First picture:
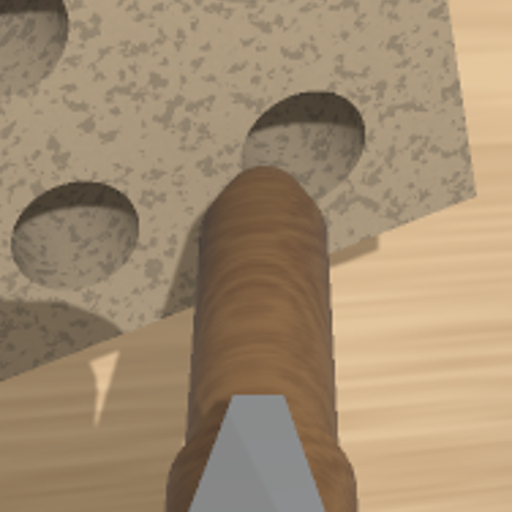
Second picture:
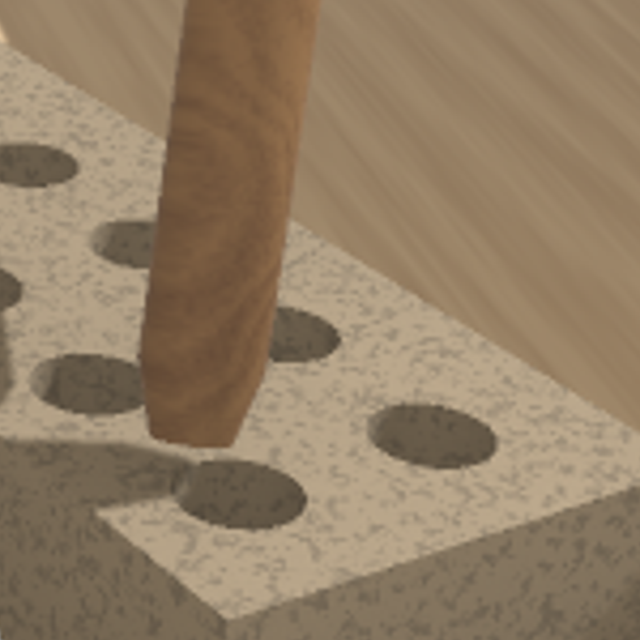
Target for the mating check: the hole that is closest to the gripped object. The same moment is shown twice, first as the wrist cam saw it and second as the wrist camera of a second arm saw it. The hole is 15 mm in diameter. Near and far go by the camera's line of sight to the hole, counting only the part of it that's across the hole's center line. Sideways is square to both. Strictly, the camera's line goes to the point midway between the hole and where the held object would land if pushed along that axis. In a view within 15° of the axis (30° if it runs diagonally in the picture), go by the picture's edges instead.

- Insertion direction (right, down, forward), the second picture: [-0.04, 0.80, 0.59]
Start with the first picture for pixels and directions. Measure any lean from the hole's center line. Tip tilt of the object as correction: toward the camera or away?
As correction, the tip should be tilted 17° toward the camera.
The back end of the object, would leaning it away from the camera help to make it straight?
Yes
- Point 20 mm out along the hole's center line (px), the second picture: (262, 328)
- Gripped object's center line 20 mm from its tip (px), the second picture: (216, 256)
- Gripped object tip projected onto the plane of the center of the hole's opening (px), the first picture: (253, 183)
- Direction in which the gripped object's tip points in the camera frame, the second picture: [-0.10, 0.95, 0.28]
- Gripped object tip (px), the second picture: (190, 440)
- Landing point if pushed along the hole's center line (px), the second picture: (186, 470)
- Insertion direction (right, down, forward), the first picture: [-0.29, -0.71, 0.64]
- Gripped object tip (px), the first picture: (263, 203)
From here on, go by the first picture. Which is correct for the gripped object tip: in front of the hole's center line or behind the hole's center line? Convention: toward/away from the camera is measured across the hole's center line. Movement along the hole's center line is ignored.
Behind
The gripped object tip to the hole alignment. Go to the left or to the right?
Right
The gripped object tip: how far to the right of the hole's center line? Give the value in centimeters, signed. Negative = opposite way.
-0.68
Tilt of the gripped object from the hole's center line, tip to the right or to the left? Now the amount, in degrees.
12 degrees right
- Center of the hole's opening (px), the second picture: (238, 493)
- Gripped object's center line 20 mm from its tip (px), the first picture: (263, 290)
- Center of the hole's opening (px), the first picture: (303, 148)
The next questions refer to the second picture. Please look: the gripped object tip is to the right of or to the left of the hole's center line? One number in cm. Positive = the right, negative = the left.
-0.59
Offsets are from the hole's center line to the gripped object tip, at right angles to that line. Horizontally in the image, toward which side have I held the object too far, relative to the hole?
The left.
